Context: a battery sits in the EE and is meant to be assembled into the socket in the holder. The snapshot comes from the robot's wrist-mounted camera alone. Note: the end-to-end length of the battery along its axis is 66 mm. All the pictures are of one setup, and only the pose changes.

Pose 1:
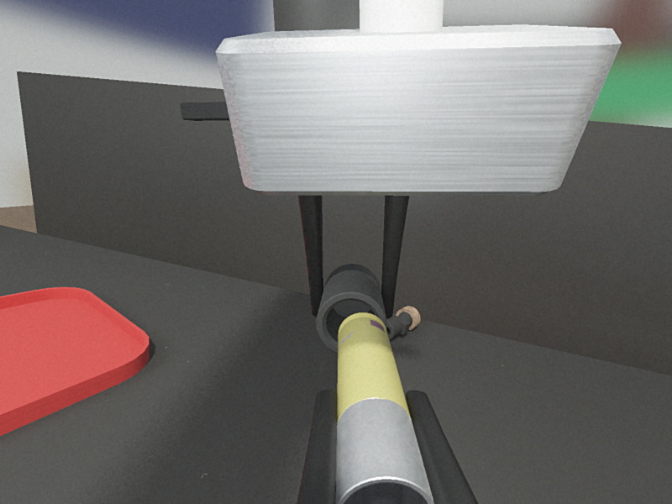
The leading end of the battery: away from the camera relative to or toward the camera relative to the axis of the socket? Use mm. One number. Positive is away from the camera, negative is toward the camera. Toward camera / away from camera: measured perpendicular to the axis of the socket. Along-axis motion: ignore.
2.5
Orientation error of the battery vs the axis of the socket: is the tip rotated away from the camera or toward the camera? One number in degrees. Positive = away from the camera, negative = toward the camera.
0
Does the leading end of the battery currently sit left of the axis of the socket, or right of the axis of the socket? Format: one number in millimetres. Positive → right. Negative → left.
4.2
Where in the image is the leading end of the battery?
[362, 334]
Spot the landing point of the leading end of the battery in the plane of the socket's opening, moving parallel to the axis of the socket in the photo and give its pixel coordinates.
[362, 331]
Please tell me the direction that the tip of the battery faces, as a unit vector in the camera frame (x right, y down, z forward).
[0.02, -0.26, 0.96]
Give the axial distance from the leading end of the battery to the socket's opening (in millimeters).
2.2 mm

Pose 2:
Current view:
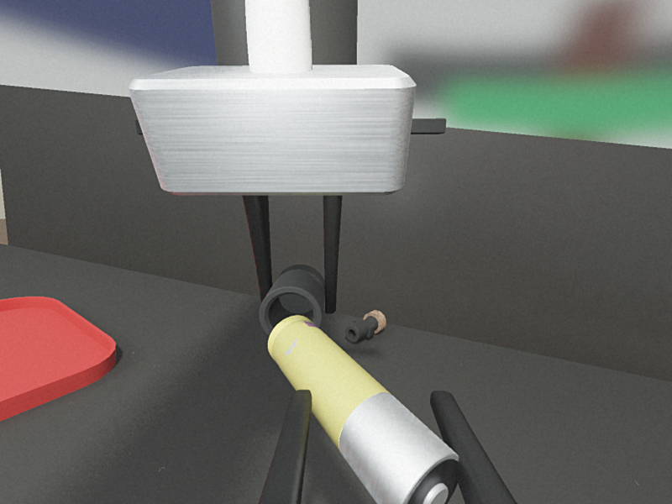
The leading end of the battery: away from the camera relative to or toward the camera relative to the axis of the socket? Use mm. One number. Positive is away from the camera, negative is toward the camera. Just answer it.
-2.9
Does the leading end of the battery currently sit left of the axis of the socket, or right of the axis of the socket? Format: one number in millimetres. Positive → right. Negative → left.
3.1
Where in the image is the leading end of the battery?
[291, 338]
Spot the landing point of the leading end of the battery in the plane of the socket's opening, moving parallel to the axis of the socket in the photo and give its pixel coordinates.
[299, 313]
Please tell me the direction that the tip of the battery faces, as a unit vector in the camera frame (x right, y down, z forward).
[-0.54, -0.26, 0.80]
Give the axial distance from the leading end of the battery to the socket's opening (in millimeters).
21.8 mm

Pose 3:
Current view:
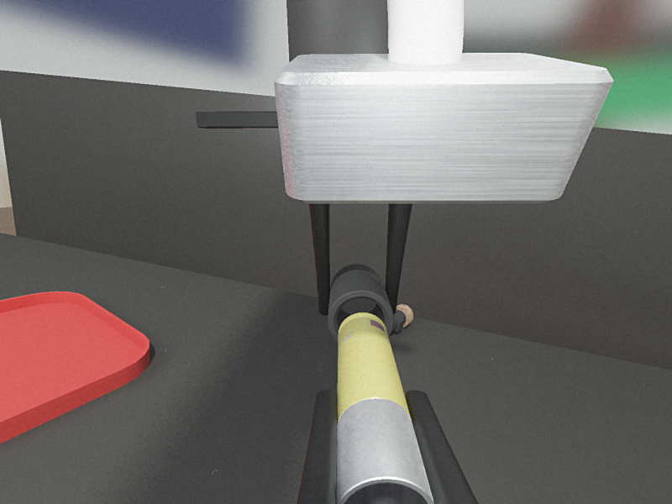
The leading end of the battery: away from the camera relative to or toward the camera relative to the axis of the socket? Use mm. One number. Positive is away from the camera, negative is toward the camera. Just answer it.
0.0
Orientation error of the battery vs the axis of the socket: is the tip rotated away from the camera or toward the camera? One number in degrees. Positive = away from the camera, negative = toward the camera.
0
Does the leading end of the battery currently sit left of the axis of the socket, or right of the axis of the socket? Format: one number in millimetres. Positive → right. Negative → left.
0.0
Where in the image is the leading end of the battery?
[362, 334]
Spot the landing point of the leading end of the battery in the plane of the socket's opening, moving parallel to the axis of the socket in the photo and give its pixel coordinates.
[360, 321]
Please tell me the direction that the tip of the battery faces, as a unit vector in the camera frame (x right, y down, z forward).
[0.02, -0.26, 0.96]
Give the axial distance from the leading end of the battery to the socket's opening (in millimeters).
10.0 mm

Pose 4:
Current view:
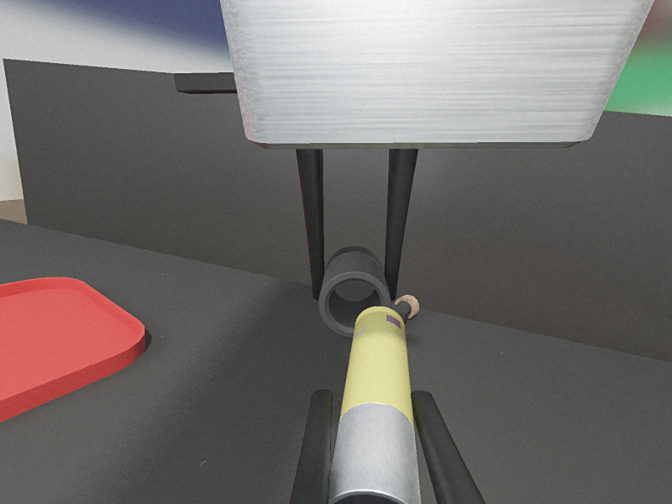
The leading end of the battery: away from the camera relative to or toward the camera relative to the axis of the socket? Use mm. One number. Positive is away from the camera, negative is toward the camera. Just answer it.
8.9
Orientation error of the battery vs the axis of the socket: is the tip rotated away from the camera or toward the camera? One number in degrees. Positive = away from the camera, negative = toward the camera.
-3
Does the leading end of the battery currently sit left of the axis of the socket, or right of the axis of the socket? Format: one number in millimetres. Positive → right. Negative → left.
8.5
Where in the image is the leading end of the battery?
[379, 327]
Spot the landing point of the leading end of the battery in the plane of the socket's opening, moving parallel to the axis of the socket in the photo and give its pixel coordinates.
[379, 325]
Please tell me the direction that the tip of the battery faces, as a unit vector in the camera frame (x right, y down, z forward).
[0.15, -0.34, 0.93]
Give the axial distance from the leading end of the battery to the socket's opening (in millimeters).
1.2 mm

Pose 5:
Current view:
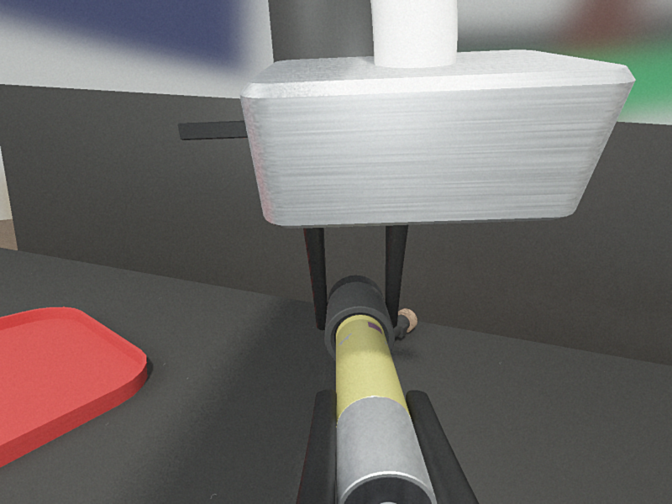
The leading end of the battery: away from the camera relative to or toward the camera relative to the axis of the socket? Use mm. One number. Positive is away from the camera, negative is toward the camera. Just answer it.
-1.9
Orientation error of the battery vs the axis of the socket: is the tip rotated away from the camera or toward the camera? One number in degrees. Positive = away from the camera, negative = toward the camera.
1
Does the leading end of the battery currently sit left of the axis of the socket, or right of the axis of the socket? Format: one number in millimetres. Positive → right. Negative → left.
0.3
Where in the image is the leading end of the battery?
[360, 336]
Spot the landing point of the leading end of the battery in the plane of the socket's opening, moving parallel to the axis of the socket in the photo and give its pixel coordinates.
[359, 334]
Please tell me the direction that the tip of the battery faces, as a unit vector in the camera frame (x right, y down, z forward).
[0.00, -0.23, 0.97]
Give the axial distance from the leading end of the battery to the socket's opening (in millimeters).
1.6 mm

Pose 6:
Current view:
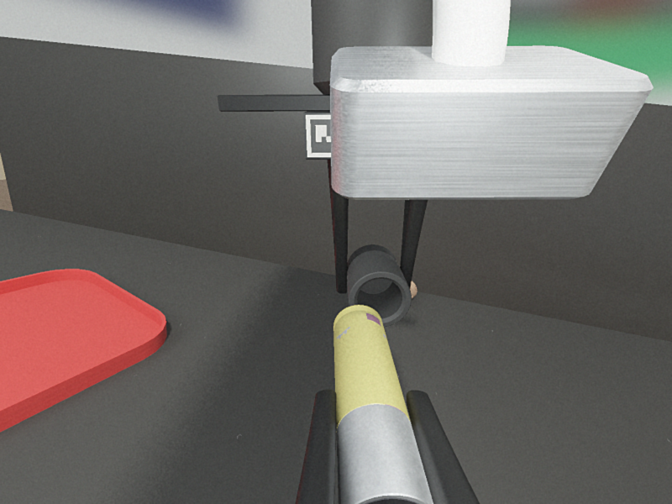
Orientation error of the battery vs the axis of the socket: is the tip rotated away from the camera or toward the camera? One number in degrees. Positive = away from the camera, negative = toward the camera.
-1
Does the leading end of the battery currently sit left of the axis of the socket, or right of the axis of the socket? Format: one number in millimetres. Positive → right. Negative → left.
-10.6
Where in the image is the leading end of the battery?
[357, 325]
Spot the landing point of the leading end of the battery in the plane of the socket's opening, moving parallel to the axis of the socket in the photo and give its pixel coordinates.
[355, 300]
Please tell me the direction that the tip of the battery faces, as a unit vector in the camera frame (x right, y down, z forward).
[-0.02, -0.36, 0.93]
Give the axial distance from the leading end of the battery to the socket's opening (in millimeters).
19.1 mm

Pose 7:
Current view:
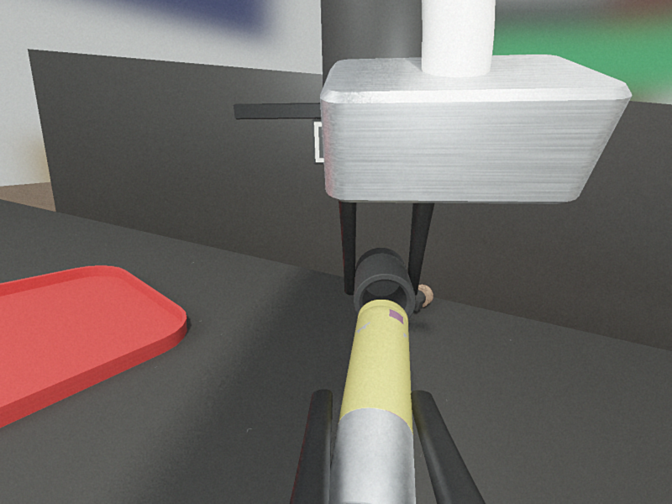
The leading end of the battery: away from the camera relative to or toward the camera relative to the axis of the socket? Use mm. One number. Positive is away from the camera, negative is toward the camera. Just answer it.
-5.1
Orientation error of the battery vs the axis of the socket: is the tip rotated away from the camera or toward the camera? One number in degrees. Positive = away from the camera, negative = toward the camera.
-5
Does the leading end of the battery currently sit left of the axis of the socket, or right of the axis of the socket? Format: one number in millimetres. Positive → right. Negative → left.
-1.7
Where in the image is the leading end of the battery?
[382, 319]
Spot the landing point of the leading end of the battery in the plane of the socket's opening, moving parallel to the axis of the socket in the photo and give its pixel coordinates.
[379, 292]
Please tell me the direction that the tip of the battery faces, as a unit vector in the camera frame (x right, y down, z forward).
[0.17, -0.43, 0.89]
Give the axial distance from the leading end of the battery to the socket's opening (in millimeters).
22.3 mm

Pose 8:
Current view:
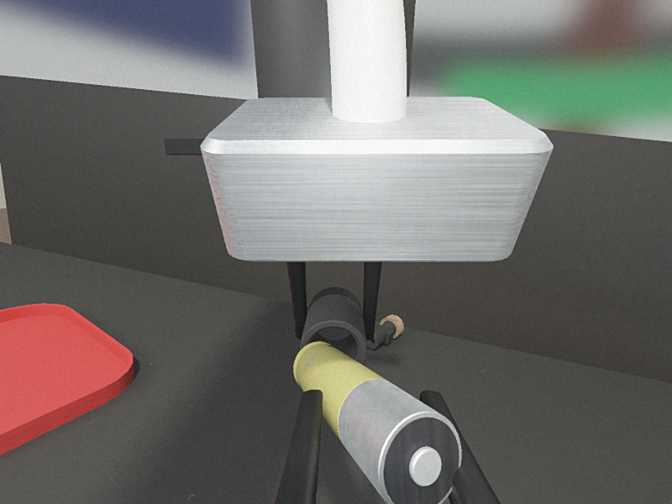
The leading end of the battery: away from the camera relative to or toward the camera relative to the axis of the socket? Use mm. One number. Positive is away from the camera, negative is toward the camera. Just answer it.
0.7
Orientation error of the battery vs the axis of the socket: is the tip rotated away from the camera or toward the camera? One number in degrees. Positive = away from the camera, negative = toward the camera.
21
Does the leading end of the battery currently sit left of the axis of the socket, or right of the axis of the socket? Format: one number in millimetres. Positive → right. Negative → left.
-5.9
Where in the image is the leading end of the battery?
[317, 366]
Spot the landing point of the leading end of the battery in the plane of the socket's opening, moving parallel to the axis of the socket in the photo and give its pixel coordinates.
[318, 352]
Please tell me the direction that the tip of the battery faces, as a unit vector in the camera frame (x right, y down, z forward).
[-0.35, 0.06, 0.93]
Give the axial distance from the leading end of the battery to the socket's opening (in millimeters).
9.3 mm
